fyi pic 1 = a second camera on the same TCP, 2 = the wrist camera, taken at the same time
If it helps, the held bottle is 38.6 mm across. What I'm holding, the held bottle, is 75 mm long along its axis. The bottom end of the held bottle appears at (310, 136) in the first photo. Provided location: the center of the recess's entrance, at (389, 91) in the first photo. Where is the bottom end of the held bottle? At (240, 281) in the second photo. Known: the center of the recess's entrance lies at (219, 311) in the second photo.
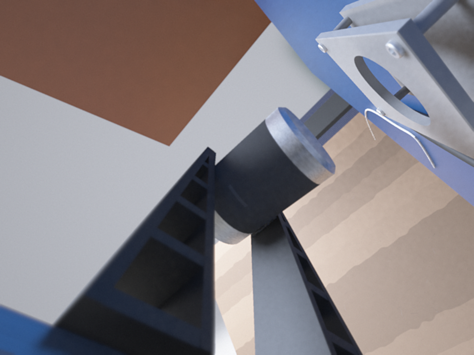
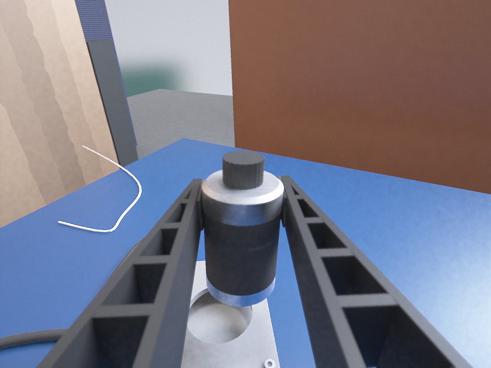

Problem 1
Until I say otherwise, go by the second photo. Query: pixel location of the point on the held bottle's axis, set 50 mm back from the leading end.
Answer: (242, 204)
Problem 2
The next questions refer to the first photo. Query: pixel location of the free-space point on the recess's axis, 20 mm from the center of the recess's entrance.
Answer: (353, 124)
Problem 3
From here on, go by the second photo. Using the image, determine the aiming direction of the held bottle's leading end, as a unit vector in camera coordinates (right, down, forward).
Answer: [-0.02, 0.91, 0.42]
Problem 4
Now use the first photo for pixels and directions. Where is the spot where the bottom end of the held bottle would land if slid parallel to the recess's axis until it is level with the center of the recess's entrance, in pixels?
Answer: (380, 69)
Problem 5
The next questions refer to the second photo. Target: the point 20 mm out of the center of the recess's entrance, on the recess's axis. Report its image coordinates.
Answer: (217, 290)
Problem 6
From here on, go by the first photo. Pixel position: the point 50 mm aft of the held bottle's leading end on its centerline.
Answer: (232, 200)
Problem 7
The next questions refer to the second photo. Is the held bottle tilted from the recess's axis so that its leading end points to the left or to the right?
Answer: left
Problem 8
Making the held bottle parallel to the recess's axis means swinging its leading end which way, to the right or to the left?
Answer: right
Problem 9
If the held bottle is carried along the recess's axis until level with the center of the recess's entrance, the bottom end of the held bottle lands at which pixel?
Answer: (242, 322)
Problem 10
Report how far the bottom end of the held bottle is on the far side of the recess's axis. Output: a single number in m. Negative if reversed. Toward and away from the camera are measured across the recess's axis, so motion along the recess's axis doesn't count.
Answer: -0.010
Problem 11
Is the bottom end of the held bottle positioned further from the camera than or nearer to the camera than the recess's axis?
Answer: nearer
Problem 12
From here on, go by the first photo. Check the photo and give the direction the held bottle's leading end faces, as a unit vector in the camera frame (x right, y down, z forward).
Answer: [0.70, -0.60, -0.38]
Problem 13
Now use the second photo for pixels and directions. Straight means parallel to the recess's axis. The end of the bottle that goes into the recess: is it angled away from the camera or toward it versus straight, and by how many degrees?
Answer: Toward the camera, 4°
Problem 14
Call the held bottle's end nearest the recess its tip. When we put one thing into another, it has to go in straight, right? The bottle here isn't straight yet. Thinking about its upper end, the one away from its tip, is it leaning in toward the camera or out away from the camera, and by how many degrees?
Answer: Out away from the camera, 4 degrees.
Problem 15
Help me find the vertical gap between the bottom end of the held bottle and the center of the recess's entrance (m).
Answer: 0.037 m
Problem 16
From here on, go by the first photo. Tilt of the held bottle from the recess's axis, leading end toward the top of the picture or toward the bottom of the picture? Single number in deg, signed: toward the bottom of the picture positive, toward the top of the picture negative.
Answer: 5
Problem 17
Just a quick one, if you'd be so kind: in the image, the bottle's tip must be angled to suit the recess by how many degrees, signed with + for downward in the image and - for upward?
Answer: -5°
